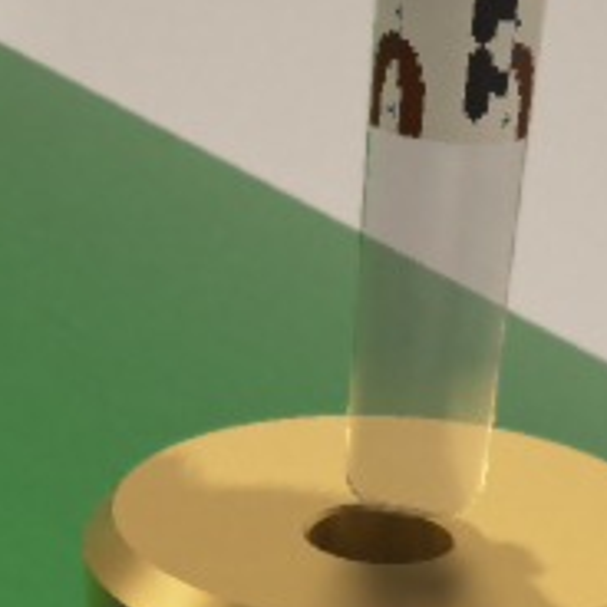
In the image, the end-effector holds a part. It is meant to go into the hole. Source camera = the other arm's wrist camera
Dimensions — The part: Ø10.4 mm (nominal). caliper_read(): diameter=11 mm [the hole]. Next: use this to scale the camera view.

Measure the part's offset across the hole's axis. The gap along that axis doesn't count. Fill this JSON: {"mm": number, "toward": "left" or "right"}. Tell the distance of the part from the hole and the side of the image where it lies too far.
{"mm": 2.2, "toward": "right"}

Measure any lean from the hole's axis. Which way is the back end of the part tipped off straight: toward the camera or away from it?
The back end is tipped toward the camera.

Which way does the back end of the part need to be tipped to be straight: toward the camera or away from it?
The back end needs to be tipped away from the camera.

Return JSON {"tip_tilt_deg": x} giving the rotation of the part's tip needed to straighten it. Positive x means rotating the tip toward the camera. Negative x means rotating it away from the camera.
{"tip_tilt_deg": 4}

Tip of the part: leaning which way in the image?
Left
